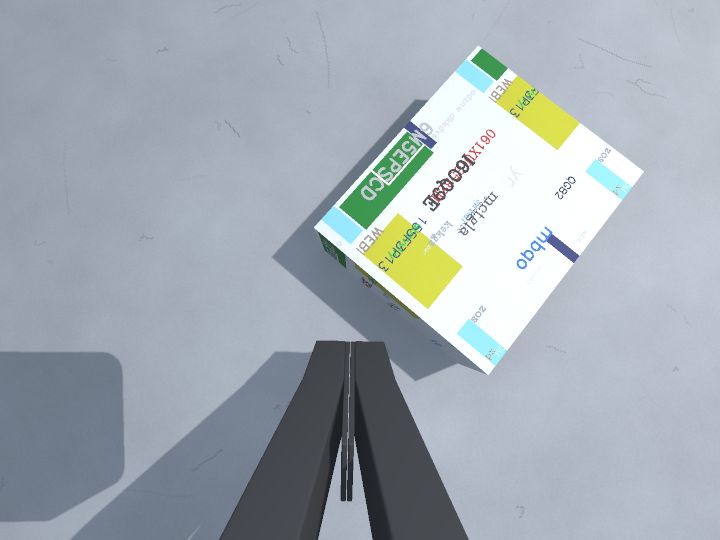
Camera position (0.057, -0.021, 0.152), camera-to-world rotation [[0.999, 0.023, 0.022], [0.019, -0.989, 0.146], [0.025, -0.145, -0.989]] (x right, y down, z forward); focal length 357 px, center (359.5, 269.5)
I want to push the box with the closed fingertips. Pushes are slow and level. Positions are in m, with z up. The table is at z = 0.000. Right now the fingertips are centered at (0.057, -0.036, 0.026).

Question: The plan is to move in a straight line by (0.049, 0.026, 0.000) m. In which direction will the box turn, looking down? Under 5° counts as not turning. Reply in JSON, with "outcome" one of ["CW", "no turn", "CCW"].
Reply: {"outcome": "CCW"}

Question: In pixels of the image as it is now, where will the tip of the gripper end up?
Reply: (487, 294)

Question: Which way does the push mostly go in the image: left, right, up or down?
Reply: right

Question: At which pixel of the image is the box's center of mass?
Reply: (467, 213)

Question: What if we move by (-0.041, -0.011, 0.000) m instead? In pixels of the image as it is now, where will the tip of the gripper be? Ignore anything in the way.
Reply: (228, 396)

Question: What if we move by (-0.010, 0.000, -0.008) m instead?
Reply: (322, 362)

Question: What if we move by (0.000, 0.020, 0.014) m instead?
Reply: (351, 304)

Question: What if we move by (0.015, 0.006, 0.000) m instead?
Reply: (394, 348)

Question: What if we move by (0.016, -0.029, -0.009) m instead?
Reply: (391, 447)
